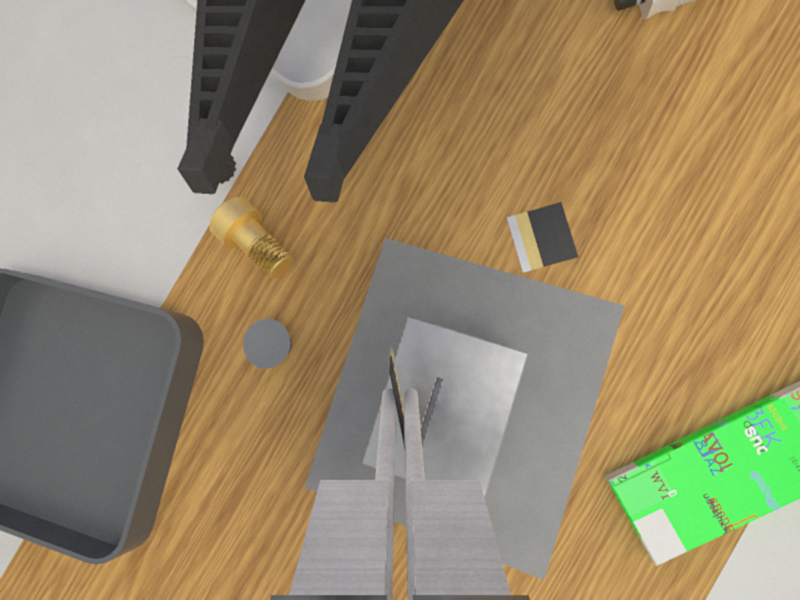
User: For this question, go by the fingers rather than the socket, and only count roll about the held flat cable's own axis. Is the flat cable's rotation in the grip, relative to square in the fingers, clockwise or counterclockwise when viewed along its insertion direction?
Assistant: Counterclockwise
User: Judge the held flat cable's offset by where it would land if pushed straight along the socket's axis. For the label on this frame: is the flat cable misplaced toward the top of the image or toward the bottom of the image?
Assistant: Top
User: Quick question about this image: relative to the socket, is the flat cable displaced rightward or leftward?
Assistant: It's displaced leftward.
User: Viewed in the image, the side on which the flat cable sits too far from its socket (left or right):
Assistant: Left
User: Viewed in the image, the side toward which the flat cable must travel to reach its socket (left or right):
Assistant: Right
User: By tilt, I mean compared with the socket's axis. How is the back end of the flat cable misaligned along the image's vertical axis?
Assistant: Tilted down
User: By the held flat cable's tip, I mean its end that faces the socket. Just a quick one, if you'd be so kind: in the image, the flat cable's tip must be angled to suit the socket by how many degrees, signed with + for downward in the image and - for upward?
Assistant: +18.1°
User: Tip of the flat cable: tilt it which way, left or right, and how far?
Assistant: 9.5° to the right
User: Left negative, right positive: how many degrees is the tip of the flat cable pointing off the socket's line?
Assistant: -9.5°
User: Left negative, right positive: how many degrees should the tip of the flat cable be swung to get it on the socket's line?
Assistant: 9.5°
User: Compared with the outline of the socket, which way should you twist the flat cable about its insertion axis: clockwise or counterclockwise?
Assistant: Twist it clockwise.
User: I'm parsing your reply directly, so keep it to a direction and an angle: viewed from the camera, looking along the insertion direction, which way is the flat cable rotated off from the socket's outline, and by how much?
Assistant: counterclockwise 27.0°
